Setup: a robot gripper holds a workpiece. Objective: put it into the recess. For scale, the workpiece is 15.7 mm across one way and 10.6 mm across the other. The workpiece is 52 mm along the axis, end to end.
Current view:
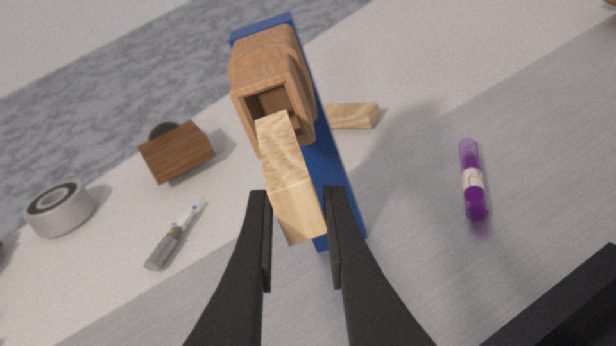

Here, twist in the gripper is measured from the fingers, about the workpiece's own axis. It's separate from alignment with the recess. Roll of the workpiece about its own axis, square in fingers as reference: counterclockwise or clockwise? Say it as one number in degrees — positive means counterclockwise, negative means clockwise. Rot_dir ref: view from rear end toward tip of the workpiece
16.1
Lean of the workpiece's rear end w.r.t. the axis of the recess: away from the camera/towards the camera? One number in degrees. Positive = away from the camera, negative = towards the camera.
-5.9
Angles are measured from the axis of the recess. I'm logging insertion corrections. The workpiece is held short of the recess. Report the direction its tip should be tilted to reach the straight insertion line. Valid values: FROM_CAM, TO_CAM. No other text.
TO_CAM
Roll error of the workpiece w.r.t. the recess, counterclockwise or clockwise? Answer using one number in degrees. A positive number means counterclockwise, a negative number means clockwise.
-1.0
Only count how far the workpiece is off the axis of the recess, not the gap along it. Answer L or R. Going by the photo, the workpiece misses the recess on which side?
R
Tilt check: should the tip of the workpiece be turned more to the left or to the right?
right
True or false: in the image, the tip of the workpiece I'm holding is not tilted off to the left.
False
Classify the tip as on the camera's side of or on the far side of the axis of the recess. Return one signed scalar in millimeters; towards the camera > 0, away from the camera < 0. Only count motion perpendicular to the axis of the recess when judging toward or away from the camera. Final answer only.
-4.6
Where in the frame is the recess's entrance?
[273, 118]
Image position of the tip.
[278, 136]
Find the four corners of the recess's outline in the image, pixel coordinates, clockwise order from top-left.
[243, 99], [284, 85], [303, 136], [264, 149]
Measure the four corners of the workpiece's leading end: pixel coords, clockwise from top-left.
[254, 120], [285, 108], [301, 151], [271, 162]
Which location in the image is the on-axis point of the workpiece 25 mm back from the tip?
[286, 167]
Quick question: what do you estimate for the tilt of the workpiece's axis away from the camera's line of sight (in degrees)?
21.3
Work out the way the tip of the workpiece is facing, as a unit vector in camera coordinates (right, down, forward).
[-0.14, -0.41, 0.90]
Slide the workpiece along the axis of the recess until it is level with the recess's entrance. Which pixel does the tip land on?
[278, 131]
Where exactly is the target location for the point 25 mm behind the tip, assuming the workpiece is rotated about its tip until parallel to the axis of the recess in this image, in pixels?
[279, 175]
